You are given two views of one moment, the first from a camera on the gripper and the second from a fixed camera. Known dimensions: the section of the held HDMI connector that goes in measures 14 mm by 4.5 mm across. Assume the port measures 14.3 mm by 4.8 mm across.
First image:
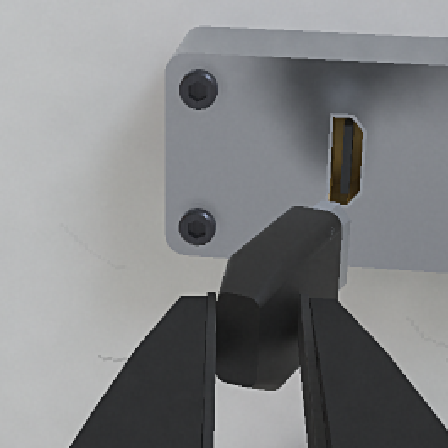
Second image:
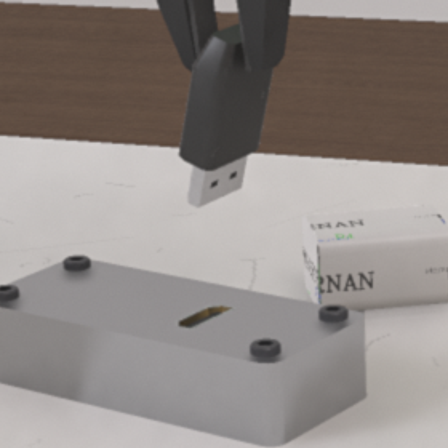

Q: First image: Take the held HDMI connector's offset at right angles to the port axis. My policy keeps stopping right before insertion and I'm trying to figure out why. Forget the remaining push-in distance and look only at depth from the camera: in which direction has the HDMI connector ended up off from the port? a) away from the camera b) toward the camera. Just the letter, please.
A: a
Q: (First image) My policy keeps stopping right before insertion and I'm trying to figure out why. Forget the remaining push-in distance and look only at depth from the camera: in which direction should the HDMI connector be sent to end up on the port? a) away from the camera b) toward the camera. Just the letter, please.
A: b
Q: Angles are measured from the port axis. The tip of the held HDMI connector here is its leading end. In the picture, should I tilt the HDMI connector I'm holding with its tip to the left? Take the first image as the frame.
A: Yes
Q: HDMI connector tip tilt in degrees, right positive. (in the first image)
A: 17
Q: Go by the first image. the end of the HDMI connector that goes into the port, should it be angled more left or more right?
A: left
